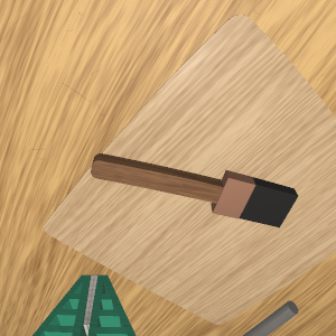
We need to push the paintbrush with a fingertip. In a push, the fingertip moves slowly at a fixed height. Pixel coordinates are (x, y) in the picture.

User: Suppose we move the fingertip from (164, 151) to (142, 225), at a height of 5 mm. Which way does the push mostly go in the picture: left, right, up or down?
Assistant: down

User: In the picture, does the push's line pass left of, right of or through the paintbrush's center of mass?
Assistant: Left of it

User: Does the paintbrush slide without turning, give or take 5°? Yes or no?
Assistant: No
